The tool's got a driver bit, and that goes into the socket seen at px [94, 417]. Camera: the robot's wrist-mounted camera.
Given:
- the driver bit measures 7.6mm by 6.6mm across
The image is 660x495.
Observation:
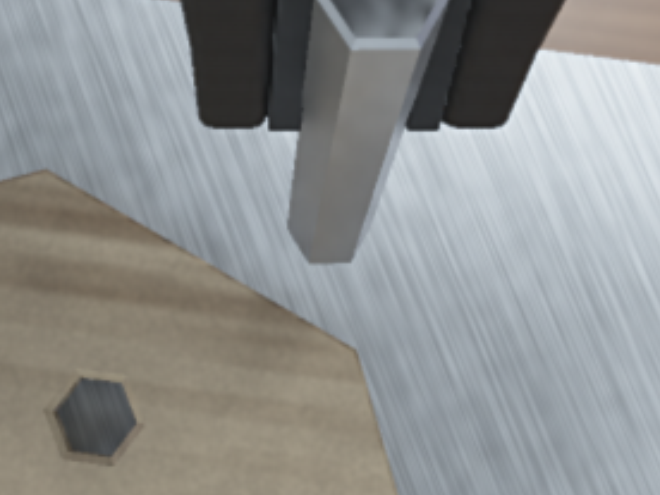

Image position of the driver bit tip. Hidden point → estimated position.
(328, 229)
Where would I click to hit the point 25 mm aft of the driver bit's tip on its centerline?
(347, 147)
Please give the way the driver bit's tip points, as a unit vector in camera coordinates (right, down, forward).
[0.03, 0.34, 0.94]
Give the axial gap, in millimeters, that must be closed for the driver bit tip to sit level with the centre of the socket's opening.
Hard to tell from nearly end-on: probably 2 to 17 mm. A side view would help.
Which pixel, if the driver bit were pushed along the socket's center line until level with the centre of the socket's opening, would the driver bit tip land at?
(318, 241)
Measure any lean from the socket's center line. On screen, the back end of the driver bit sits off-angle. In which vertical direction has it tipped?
Up
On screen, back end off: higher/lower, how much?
Higher, 7°
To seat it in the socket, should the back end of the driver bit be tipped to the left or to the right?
right
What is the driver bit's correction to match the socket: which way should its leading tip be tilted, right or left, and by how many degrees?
Left, 2 degrees
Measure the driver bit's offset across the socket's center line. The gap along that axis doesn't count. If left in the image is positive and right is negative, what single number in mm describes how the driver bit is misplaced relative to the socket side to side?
-21 mm
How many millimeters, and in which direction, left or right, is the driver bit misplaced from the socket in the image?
21 mm, right
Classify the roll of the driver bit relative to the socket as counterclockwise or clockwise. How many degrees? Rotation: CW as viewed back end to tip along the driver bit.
counterclockwise, 8 degrees
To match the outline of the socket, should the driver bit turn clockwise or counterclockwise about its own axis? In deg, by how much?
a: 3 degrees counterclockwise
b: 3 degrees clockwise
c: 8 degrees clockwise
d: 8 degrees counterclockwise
c
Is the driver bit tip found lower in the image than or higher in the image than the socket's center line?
higher
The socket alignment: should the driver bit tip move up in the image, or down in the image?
down
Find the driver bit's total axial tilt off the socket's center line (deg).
7 degrees
